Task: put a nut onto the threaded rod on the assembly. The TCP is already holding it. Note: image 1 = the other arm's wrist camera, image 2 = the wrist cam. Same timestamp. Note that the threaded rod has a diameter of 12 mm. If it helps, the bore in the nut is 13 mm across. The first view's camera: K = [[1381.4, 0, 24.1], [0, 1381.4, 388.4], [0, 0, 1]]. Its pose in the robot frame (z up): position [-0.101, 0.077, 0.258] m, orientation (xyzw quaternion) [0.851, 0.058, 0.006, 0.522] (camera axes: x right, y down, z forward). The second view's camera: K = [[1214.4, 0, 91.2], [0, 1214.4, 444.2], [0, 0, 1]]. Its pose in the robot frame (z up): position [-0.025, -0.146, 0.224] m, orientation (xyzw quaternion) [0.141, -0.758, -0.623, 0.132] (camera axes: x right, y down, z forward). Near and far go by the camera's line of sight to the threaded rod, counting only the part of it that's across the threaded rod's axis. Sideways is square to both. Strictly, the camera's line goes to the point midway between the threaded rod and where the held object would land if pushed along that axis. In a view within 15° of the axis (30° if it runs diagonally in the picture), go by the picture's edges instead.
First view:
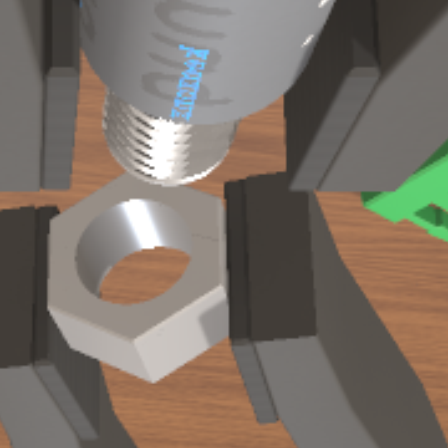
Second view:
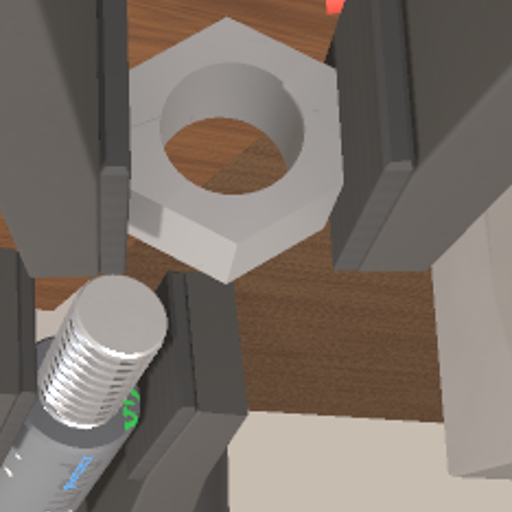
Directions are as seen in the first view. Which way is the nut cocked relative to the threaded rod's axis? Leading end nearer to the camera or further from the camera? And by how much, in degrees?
further, 8.2 degrees
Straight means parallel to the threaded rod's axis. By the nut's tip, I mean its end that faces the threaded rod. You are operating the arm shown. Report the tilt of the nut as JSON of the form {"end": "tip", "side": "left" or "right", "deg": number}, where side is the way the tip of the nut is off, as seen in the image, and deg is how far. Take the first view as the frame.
{"end": "tip", "side": "left", "deg": 19.2}
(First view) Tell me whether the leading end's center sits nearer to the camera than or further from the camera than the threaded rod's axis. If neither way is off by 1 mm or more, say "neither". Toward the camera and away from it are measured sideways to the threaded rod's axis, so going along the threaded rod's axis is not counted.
nearer
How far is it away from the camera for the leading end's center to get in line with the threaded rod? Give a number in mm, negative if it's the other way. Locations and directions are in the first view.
2.0
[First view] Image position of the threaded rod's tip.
[168, 125]
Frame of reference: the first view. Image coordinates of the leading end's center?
[133, 251]
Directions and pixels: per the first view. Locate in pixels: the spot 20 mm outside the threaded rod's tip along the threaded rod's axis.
[148, 205]
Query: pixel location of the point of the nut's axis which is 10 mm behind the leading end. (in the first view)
[152, 295]
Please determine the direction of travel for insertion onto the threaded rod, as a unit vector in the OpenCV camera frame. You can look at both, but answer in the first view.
[0.00, -0.22, -0.97]
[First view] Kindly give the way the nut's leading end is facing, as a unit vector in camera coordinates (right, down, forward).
[-0.29, -0.41, -0.86]
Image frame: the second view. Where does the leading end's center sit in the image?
[221, 177]
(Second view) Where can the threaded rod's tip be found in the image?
[122, 314]
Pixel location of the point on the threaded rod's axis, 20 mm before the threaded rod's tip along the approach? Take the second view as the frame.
[179, 215]
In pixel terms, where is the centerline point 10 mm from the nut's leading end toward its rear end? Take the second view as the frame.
[232, 128]
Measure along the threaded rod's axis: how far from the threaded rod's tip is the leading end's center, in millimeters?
29.1 mm
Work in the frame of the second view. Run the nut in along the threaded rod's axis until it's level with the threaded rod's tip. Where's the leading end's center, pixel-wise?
[130, 328]
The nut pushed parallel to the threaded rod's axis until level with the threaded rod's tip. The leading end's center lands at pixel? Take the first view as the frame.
[158, 145]
